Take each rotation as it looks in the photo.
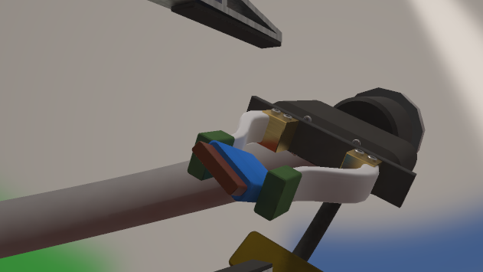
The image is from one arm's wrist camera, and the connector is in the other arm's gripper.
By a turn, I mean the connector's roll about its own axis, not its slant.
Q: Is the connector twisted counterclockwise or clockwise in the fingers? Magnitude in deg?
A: 19 degrees clockwise

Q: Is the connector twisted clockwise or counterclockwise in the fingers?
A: clockwise
